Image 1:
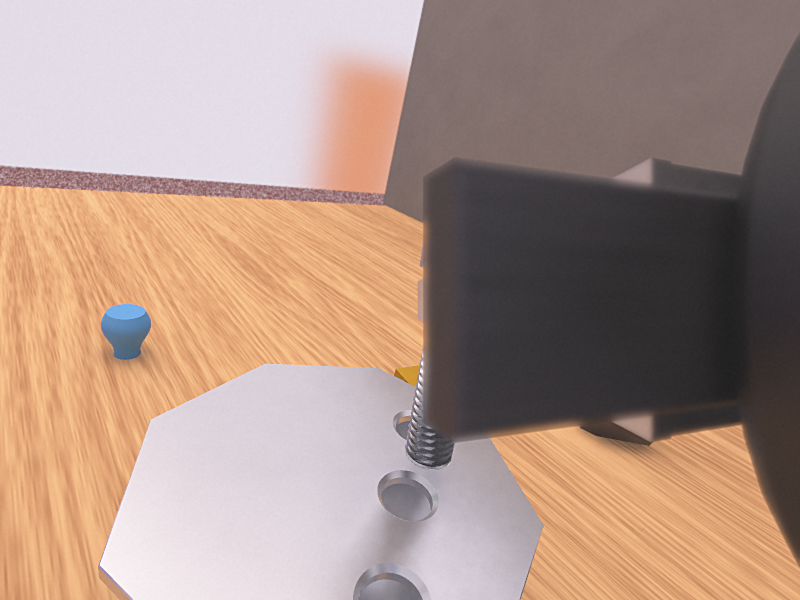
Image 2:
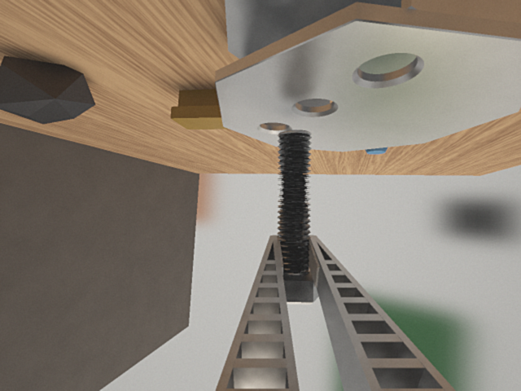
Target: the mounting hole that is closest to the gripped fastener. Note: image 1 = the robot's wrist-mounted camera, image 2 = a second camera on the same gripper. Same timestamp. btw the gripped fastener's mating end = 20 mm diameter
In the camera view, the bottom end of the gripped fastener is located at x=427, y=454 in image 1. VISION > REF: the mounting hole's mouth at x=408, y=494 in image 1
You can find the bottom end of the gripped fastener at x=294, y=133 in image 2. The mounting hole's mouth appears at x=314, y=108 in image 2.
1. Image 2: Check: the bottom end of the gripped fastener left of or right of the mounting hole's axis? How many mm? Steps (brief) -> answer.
Tip at x=294, y=133, mounting hole at x=314, y=108
Gap along the axis ≈ 12.0 mm
Pushed straight in, it lands at x=295, y=113
Its miss has a component of 18.6 px left
Scale that way ≈ 1.79 px/mm
Offset = 18.6 / 1.79 = 10.4 mm
So: Left, 10.4 mm

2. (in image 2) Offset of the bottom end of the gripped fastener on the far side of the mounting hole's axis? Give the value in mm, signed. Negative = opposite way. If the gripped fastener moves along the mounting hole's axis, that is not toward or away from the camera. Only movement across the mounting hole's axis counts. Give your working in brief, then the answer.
Image 2: tip at x=294, y=133, mounting hole at x=314, y=108
Image 1: tip at x=427, y=454, mounting hole at x=408, y=494
Let g be the gap along the axis, d the offset away from image 2's camera, and s the offset to the right in image 2
s ≈ -10.4 mm
In image 2 it looks 13.4 mm out along the axis: 0.92 g + 0.38 d + 0.01 s = 13.4
In image 1 it looks 3.0 mm across the axis (right is positive): -0.69 d - 0.72 s = 3.0
Solving: g = 12.0 mm, d = 6.5 mm
So: 6.5

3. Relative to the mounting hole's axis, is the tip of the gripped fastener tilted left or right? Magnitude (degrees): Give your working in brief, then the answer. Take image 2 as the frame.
Tip at x=294, y=133
50 mm back along its center line: x=293, y=219
If it were straight, that would be at x=290, y=219
The difference has a component of 3.3 px right
At about 1.74 px/mm, that's 3.3 / 1.74 = 1.9 mm
Its tail end leans asin(1.9 / 50) = 2° that way, so its tip points left
So: Left, 2°

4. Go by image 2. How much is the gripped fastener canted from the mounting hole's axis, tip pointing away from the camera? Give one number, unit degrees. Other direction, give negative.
-5
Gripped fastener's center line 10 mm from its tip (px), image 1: x=431, y=434
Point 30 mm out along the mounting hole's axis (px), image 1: x=426, y=435
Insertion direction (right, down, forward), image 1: [-0.21, 0.90, 0.38]
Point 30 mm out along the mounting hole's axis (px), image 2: x=311, y=162
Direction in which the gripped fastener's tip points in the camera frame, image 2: [0.01, -1.00, -0.02]
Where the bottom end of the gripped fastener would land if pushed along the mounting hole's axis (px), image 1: x=421, y=476

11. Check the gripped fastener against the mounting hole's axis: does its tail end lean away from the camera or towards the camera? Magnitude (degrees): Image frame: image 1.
Away, 2°

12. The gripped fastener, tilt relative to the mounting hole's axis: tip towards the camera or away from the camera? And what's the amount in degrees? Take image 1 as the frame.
Towards, 2°
